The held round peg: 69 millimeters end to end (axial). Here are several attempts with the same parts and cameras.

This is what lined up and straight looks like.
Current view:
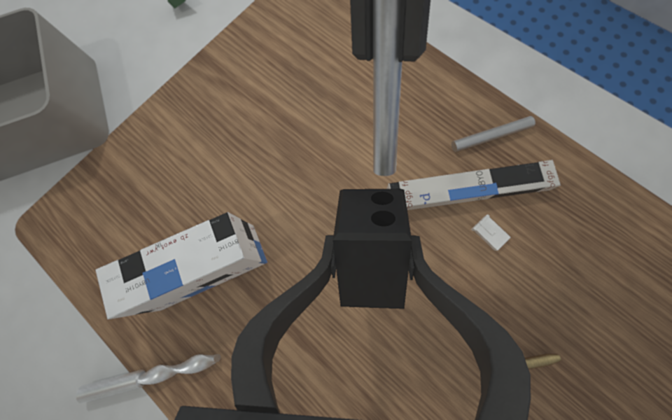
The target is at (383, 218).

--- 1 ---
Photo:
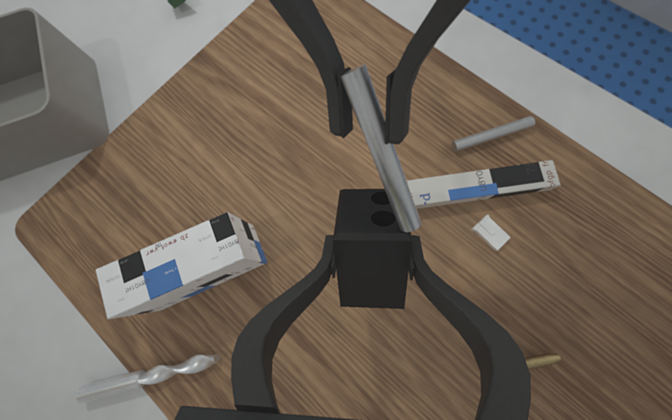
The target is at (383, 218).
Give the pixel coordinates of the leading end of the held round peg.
(410, 225)
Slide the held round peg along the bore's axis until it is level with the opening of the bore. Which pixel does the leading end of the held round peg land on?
(410, 228)
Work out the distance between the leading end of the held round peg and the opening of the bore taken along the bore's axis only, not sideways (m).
0.0019

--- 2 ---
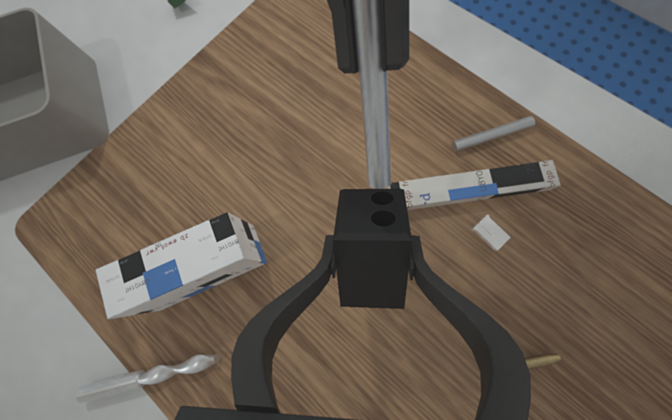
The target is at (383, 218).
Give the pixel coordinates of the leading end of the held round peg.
(379, 183)
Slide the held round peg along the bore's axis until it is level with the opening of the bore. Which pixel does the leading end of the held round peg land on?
(379, 226)
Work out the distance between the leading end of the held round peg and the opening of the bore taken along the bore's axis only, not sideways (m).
0.0237

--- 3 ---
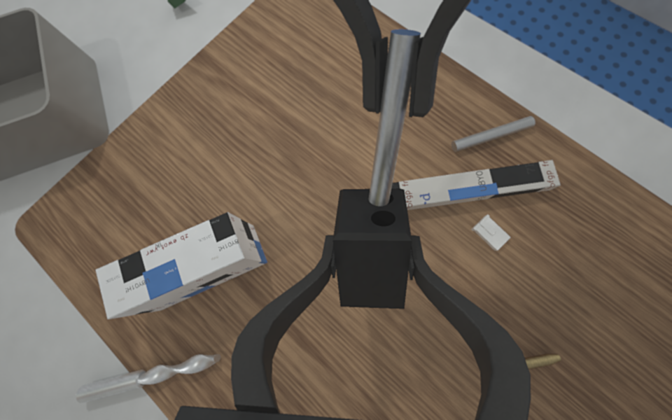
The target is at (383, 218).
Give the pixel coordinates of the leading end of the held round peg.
(378, 199)
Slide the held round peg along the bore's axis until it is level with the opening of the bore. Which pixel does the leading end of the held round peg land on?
(378, 212)
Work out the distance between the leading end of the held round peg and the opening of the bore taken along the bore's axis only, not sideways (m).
0.0079

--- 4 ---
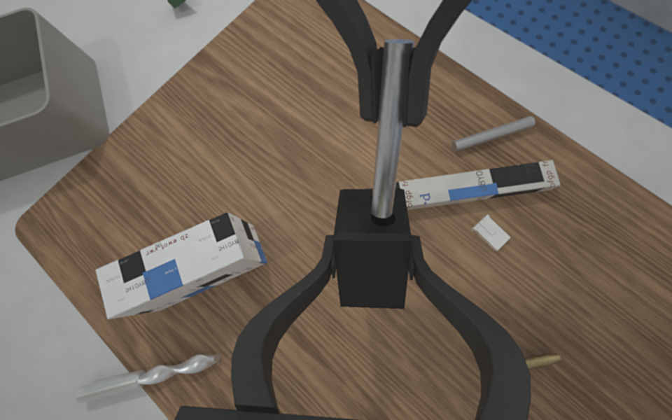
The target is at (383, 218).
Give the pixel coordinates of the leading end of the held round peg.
(381, 211)
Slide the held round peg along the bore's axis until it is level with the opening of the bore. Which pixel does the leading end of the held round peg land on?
(381, 220)
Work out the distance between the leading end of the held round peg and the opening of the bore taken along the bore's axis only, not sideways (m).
0.0052

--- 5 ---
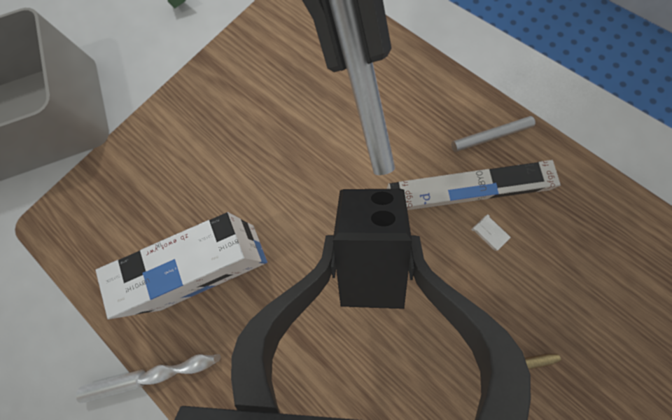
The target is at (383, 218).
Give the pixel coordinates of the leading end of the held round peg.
(384, 169)
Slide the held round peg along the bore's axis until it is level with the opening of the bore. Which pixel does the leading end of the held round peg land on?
(382, 214)
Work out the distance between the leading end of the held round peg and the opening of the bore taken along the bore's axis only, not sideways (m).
0.0248

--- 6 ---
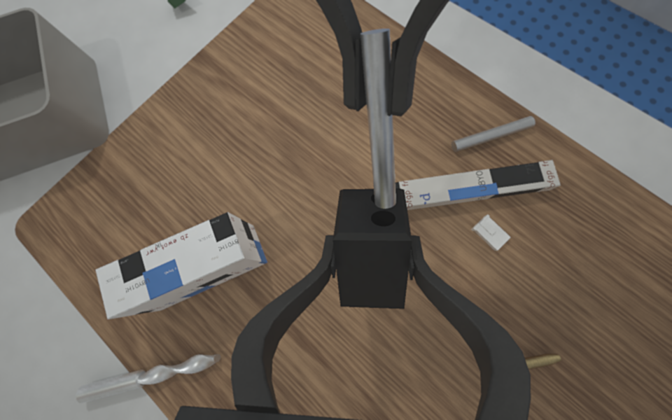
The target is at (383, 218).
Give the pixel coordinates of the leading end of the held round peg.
(385, 202)
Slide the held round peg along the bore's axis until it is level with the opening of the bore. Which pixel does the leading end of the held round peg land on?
(384, 215)
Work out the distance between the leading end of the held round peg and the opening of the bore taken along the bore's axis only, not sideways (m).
0.0082

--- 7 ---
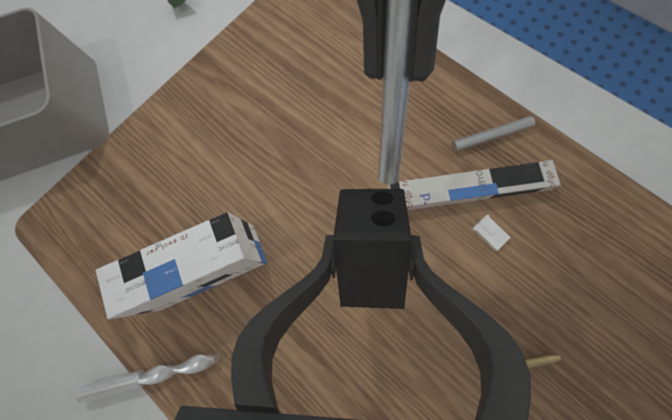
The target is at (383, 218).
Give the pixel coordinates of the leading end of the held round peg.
(388, 177)
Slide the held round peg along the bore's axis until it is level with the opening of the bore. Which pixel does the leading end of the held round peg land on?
(387, 211)
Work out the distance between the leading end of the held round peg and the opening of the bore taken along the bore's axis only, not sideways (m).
0.0192
